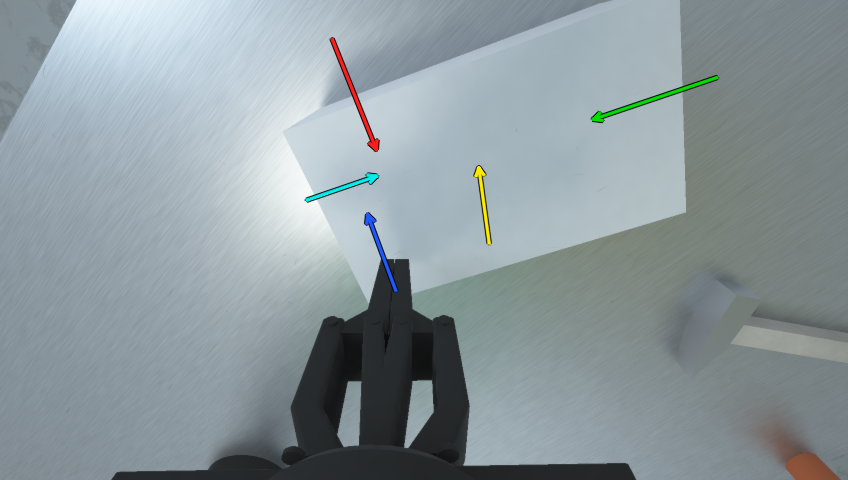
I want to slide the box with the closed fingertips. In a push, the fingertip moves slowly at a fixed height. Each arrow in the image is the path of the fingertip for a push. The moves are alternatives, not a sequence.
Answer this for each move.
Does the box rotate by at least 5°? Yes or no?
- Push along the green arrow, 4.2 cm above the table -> No
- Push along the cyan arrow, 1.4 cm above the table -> No
